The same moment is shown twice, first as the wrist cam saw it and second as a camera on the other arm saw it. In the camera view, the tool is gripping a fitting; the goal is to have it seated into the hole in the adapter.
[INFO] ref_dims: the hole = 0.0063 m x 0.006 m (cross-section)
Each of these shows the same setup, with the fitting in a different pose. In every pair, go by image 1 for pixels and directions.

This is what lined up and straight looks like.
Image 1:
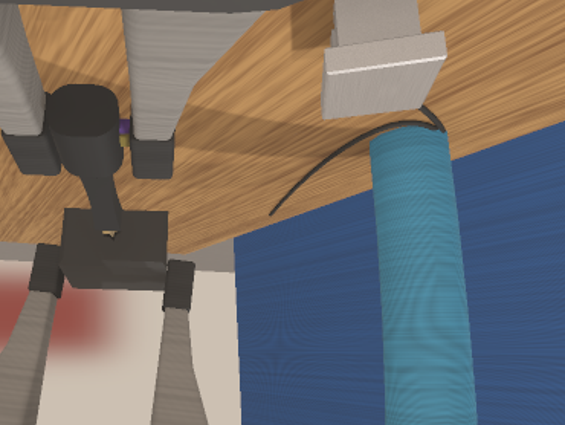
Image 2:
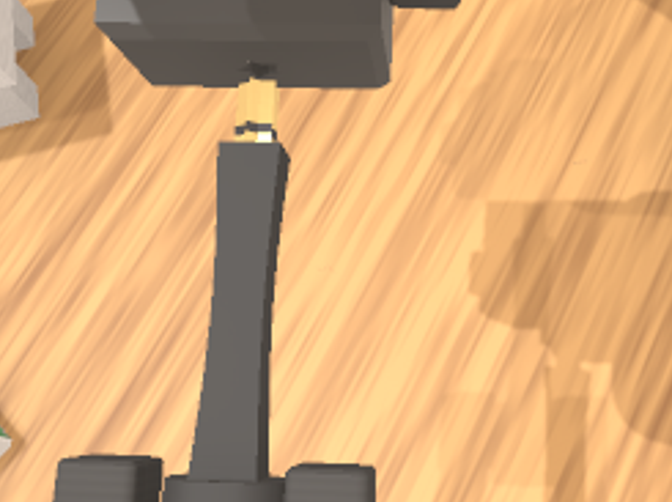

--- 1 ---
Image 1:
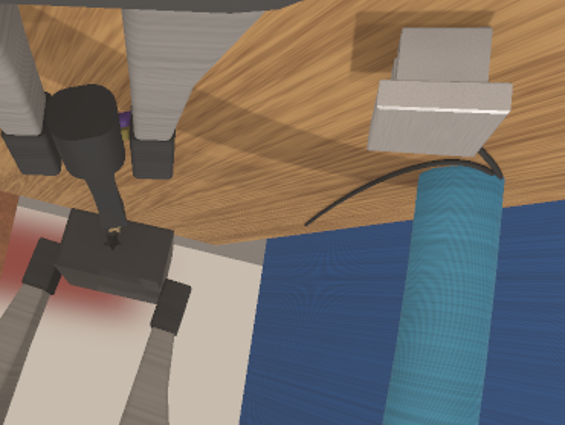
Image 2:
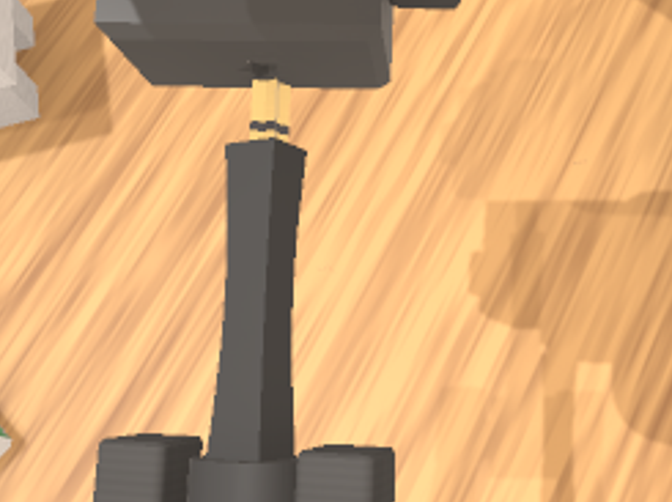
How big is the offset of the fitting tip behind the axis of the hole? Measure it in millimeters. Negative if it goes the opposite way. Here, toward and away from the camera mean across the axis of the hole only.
4.5
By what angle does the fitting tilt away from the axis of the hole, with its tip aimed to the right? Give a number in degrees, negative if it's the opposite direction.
0
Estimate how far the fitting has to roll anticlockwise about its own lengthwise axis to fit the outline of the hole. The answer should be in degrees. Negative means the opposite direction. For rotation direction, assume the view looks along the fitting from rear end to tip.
-24
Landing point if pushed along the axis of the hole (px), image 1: (115,226)
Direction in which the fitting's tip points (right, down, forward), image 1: [-0.01, 0.31, 0.95]

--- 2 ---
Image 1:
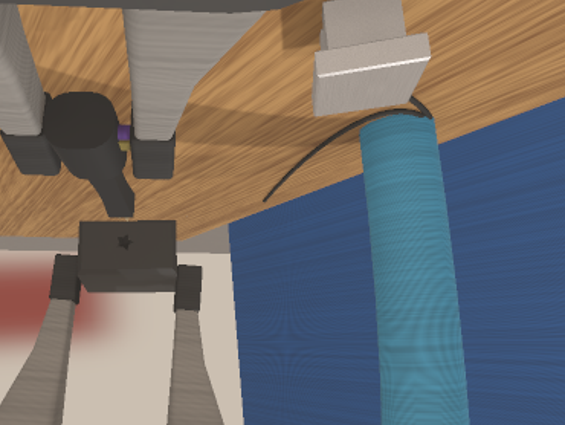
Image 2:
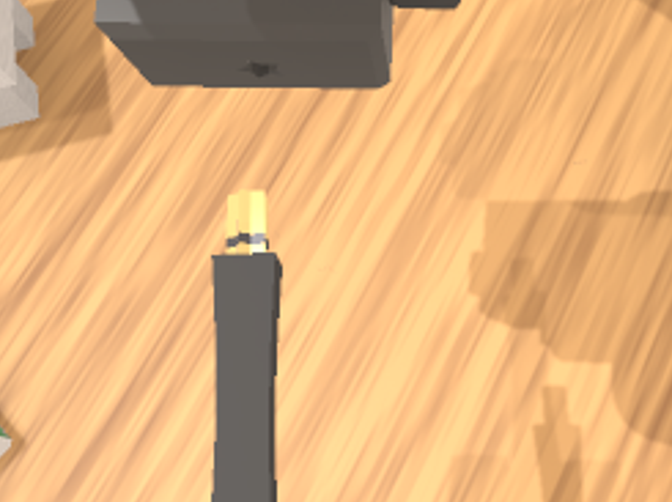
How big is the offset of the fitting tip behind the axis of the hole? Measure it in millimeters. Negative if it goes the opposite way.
4.2
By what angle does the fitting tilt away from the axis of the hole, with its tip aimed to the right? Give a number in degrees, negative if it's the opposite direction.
5
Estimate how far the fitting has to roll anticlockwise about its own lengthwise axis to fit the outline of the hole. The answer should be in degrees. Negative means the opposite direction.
3
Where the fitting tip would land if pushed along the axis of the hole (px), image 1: (128,229)
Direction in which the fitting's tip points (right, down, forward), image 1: [0.05, 0.23, 0.97]

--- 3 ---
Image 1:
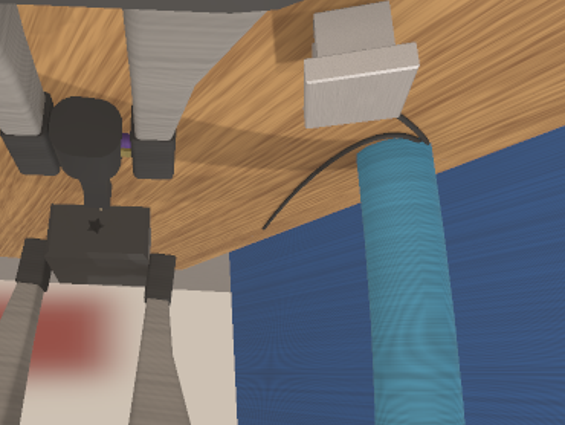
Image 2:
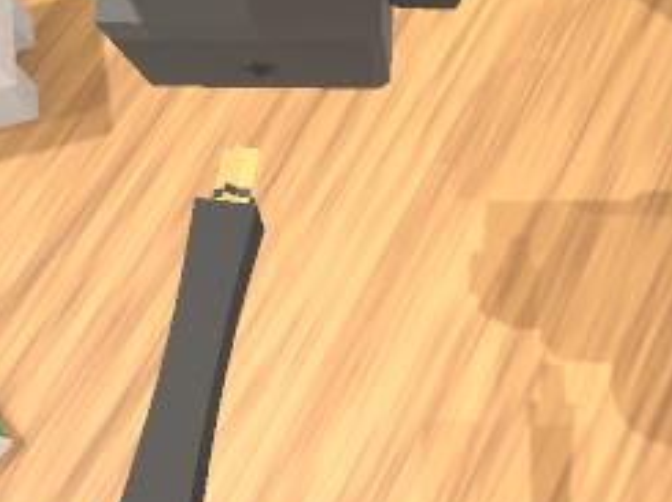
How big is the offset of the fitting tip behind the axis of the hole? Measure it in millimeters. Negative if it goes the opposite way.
2.9
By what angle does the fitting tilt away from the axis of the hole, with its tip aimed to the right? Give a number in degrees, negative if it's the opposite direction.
0
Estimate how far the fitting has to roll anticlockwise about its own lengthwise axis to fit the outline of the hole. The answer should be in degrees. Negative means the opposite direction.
2
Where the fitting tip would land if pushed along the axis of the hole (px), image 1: (102,216)
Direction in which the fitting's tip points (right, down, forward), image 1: [-0.11, 0.15, 0.98]
